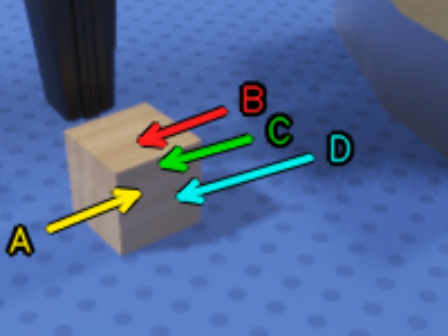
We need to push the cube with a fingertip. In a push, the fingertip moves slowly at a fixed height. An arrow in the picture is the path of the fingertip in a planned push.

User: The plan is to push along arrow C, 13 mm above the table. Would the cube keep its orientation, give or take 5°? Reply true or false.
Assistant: true
